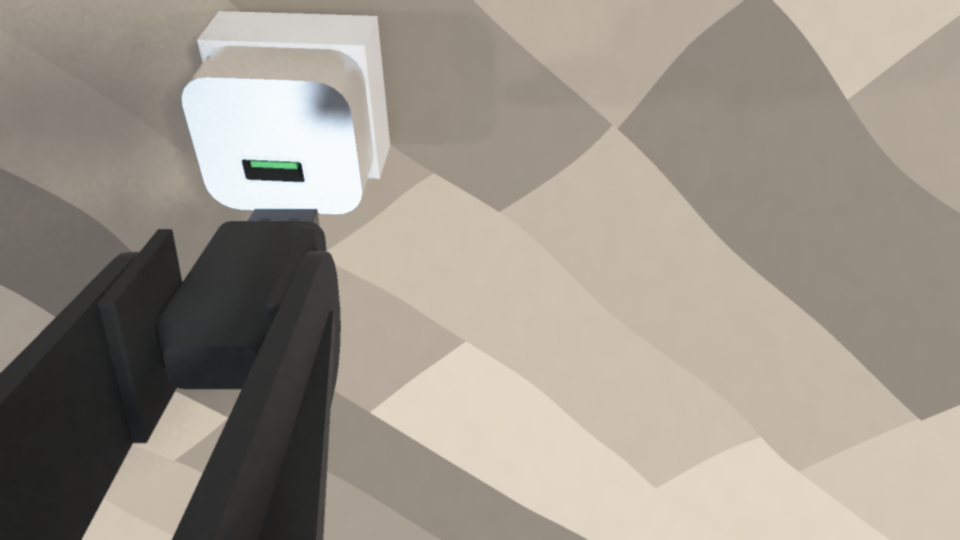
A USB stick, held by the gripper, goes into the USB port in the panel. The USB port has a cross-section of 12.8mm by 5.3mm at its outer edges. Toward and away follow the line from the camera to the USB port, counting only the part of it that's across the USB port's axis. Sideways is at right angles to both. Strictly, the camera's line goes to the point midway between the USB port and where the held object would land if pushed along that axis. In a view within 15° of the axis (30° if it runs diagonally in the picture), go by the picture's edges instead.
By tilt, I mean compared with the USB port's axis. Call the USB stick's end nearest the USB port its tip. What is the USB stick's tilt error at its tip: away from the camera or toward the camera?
The tip is off by 15° away from the camera.
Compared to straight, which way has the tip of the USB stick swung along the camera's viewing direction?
Away from the camera
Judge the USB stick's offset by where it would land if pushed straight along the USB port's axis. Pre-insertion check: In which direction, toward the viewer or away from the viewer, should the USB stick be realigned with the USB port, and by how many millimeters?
Away from the viewer, 5.7 mm
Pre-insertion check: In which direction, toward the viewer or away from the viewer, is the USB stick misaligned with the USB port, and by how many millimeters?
Toward the viewer, 5.7 mm
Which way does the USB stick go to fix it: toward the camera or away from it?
Away from the camera, 5.7 mm.
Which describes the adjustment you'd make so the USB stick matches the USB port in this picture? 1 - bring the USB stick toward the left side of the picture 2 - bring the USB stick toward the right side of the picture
1
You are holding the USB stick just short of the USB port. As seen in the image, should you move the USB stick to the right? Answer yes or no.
No
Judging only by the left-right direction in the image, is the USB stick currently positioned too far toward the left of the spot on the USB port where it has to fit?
No
